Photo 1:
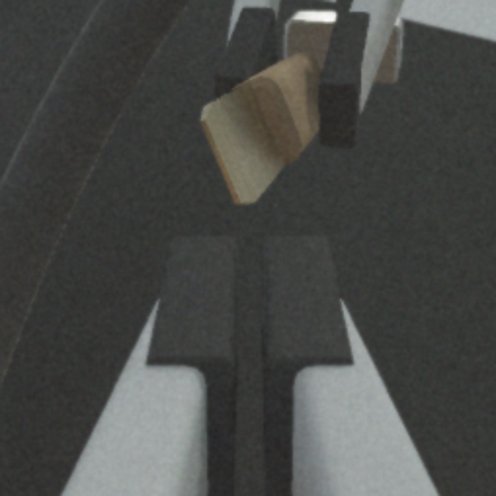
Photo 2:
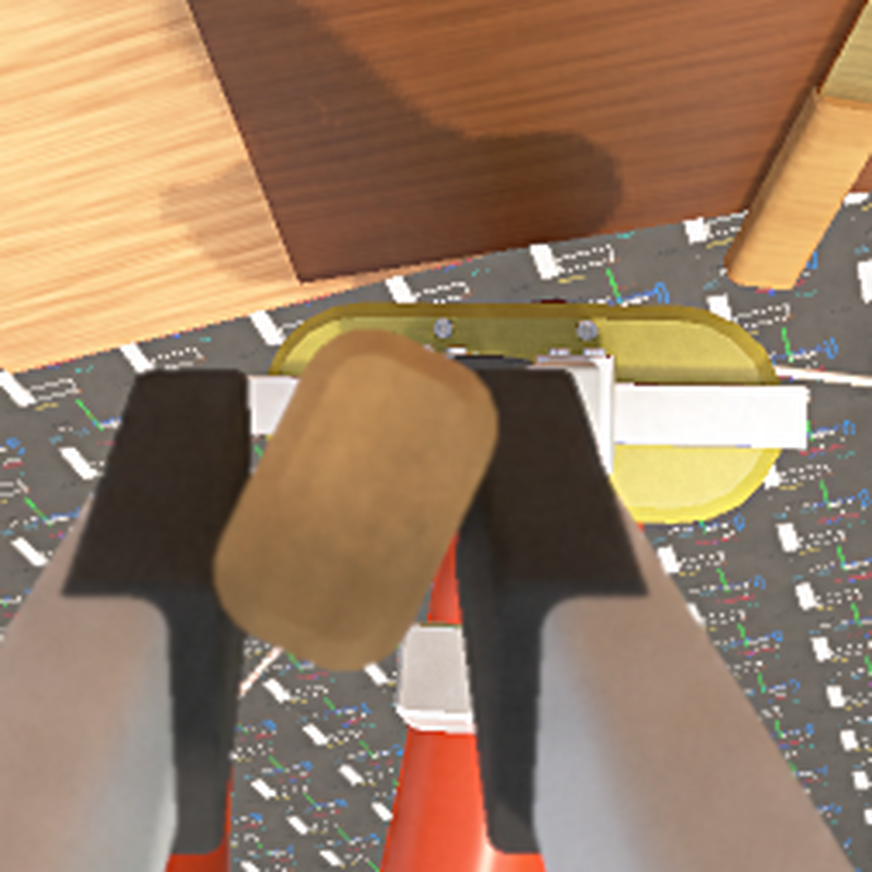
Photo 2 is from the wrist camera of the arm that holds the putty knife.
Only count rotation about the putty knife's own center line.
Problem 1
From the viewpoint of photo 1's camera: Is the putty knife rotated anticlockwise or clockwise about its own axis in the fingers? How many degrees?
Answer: anticlockwise, 25.6°
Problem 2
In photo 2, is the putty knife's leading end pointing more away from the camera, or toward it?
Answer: away
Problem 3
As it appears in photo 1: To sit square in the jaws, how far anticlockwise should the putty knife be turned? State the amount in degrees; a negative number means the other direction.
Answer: -25.6
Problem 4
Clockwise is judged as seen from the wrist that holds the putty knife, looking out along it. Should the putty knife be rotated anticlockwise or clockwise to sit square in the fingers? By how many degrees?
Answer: anticlockwise, 25.6°
